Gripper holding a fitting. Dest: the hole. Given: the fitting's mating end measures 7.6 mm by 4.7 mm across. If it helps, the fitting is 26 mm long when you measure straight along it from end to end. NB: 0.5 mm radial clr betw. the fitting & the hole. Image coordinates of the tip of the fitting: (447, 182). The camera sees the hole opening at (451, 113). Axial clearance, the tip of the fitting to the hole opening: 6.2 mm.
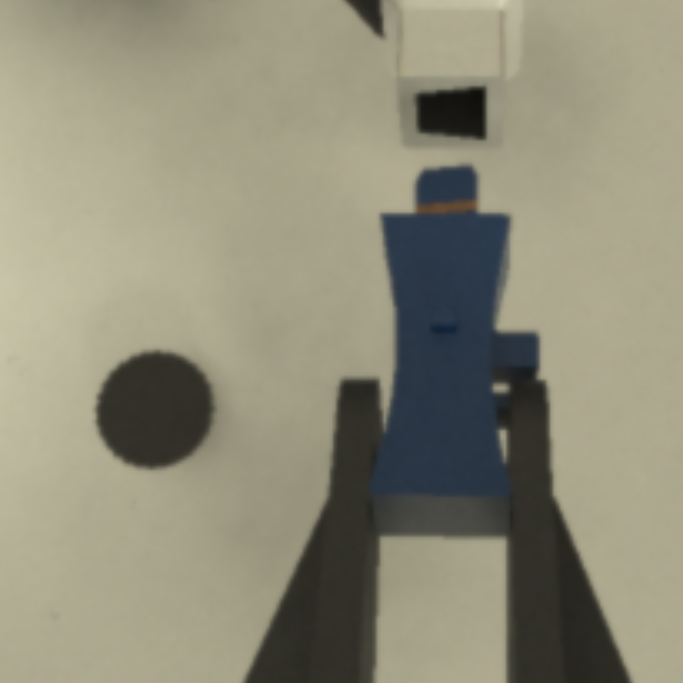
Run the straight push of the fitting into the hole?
Yes. It's lined up and straight, so guide it straight in.
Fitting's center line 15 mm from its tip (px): (444, 368)
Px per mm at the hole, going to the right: 12.5
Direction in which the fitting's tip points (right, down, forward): [0.02, -0.84, 0.55]
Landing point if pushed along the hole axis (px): (449, 113)
